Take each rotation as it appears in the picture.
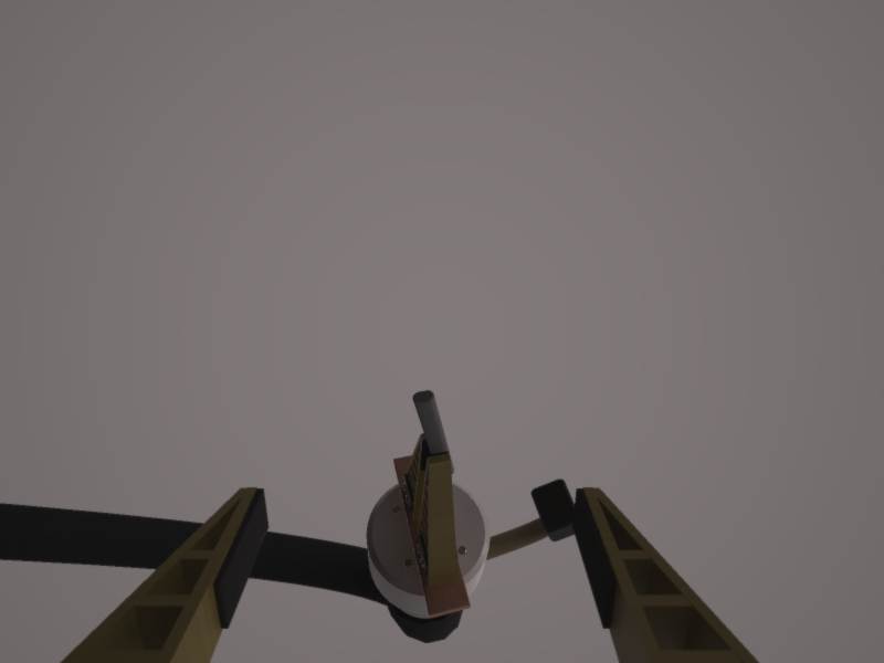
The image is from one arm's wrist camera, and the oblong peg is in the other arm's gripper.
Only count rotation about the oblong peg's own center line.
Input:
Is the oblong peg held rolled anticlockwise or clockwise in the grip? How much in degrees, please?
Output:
8° clockwise
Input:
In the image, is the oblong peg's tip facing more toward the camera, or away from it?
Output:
Toward
